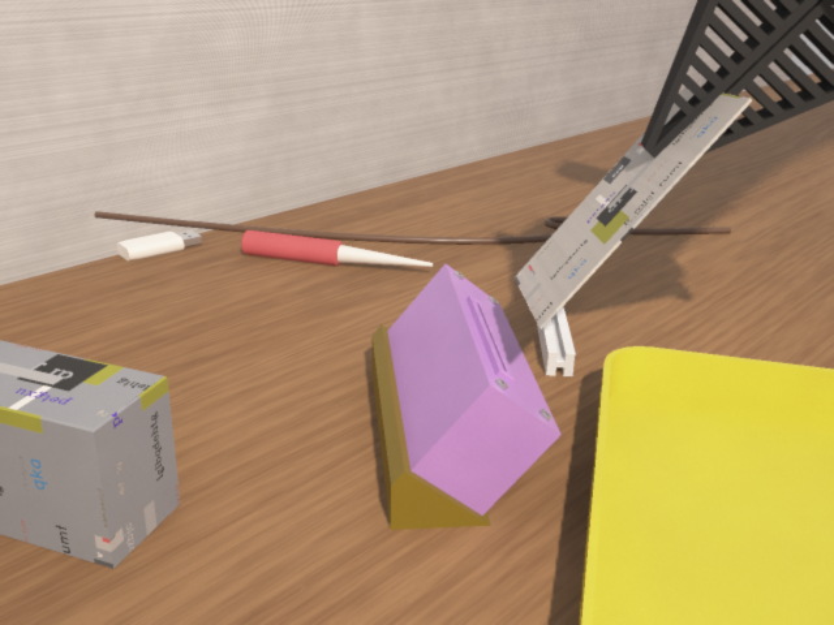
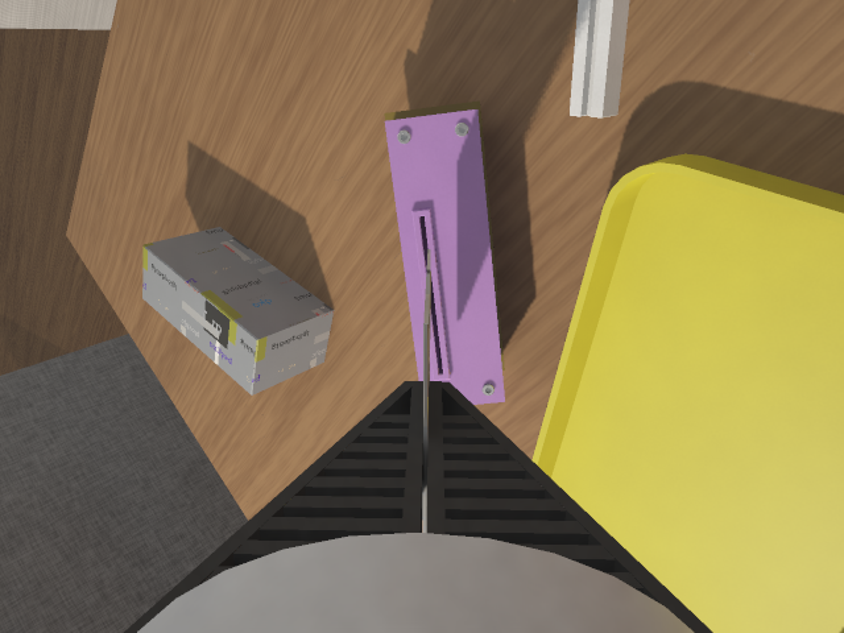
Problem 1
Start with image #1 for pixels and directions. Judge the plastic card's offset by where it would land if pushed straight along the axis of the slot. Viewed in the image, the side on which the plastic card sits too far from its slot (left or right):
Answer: Right
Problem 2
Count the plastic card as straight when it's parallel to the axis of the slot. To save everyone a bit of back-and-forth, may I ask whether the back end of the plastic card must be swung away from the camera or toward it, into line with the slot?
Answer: Toward
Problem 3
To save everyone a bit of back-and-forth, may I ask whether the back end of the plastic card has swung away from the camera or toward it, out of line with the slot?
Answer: Away
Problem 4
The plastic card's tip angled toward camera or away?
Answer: toward
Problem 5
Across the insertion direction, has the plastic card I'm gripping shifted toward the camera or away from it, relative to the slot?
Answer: It has shifted toward the camera.
